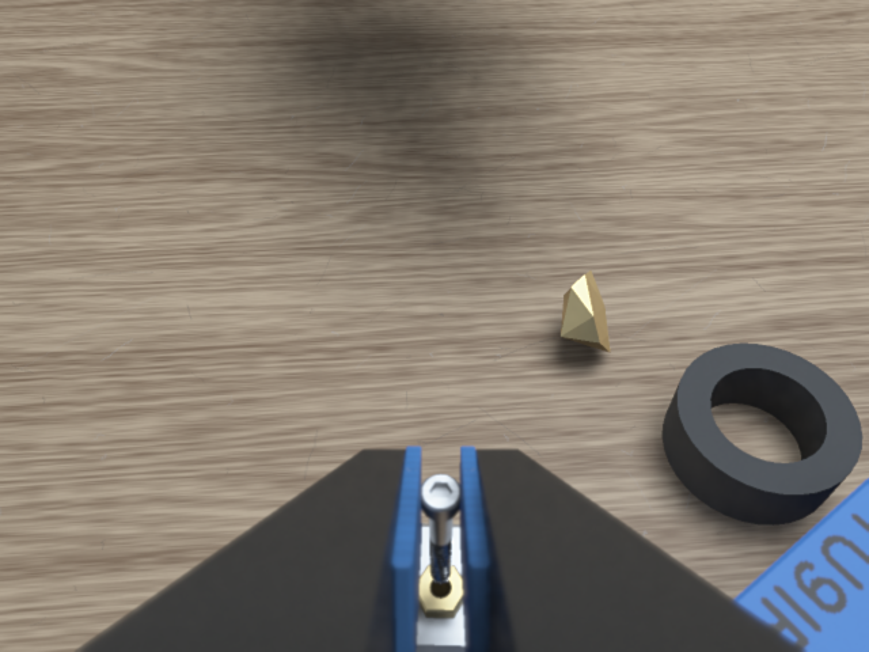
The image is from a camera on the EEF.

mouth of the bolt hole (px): (440, 587)
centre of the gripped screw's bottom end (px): (440, 572)
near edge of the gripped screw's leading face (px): (440, 583)
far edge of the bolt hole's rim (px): (440, 576)
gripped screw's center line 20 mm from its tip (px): (440, 526)
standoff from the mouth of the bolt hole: 7.1 mm
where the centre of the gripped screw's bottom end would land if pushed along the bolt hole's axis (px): (440, 587)
